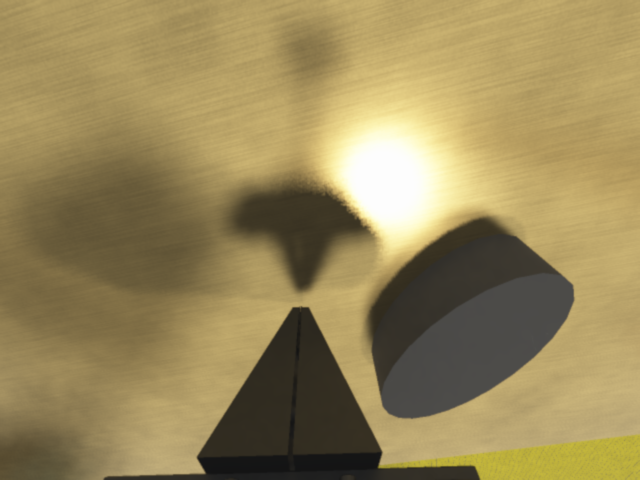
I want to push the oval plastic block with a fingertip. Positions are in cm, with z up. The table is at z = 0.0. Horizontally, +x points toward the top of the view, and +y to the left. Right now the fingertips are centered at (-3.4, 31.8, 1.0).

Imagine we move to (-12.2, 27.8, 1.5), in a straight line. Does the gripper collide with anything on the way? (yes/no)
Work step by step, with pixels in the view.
Path of the gripper's tip: (301, 312) to (359, 400)
Height above the table: 1.0 cm to 1.5 cm
Nothing is in the way.
Answer: no
